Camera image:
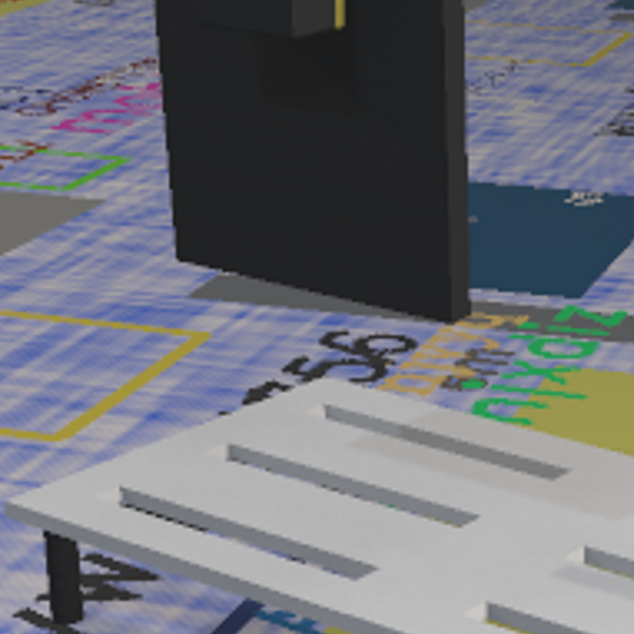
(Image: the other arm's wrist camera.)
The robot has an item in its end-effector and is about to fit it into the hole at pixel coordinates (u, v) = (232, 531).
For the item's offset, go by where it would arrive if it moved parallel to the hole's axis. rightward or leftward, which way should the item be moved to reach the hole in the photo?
leftward
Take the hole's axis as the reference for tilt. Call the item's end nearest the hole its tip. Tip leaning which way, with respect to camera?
Away from the camera.
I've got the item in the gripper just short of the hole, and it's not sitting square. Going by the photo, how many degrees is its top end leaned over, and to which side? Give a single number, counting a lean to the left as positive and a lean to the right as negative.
2°
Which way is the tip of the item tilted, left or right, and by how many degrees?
Right, 2 degrees
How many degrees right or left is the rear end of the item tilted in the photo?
2° left.
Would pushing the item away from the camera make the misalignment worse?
No
